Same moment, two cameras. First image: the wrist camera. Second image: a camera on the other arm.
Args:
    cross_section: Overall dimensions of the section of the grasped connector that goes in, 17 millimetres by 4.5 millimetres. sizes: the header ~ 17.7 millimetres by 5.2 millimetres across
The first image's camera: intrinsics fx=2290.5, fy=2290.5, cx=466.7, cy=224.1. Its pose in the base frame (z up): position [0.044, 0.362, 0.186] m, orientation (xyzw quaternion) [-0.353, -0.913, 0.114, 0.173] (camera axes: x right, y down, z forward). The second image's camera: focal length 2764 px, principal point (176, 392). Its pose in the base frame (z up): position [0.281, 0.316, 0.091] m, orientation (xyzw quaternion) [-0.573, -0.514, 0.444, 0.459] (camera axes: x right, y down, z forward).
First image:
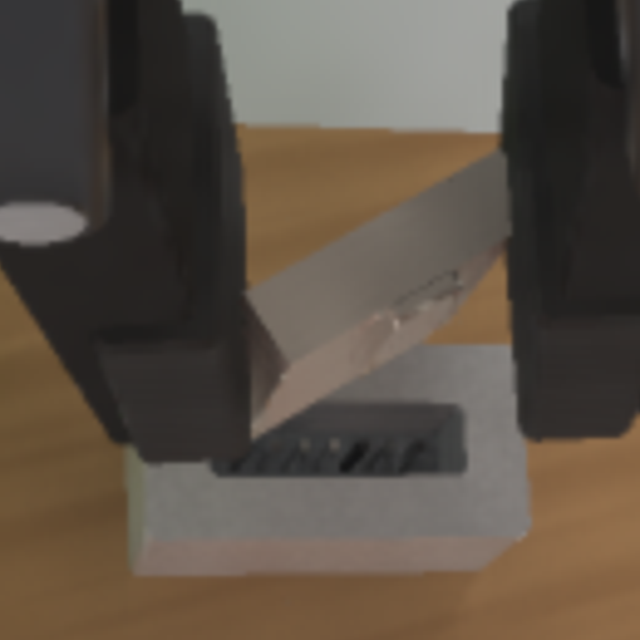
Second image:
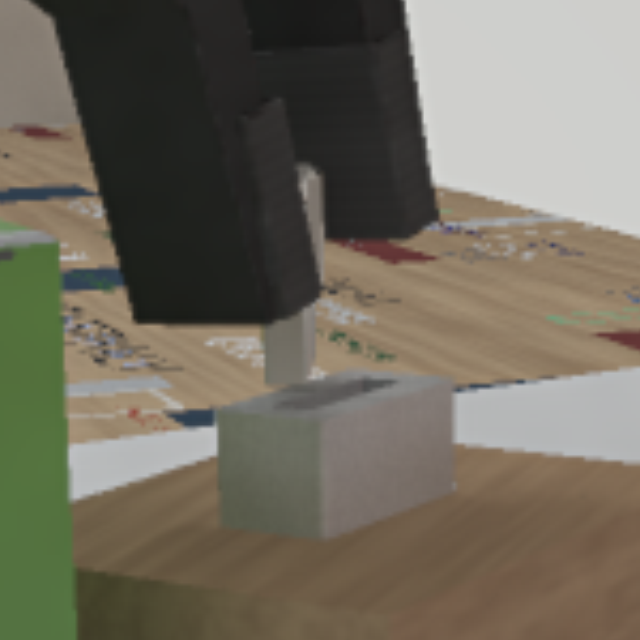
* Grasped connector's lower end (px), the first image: (332, 353)
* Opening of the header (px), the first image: (338, 439)
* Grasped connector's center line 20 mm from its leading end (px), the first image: (393, 260)
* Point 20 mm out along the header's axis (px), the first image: (400, 357)
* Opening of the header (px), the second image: (337, 393)
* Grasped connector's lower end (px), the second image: (290, 372)
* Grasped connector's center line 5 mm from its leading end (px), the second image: (289, 325)
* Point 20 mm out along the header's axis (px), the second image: (332, 204)
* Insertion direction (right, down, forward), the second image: [0.04, 0.98, 0.18]
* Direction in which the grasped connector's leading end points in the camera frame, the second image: [0.04, 0.98, 0.18]
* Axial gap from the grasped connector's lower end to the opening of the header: 2 mm
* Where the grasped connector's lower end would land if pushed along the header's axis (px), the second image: (291, 390)
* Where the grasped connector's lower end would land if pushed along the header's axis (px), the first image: (327, 362)
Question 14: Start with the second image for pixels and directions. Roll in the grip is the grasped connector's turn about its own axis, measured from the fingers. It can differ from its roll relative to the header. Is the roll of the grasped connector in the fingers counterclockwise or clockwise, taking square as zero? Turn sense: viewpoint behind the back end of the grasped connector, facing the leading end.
Counterclockwise
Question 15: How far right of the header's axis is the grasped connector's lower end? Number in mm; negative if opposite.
-5
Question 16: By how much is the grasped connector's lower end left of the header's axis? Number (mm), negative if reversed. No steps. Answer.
5
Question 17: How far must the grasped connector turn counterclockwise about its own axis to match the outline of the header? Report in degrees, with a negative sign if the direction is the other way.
-31
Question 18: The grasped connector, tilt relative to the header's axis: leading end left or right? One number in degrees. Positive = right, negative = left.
0
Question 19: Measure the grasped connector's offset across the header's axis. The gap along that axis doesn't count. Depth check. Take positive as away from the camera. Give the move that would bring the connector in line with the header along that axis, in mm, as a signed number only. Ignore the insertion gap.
-3
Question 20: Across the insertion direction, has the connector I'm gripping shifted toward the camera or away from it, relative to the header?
It has shifted away from the camera.
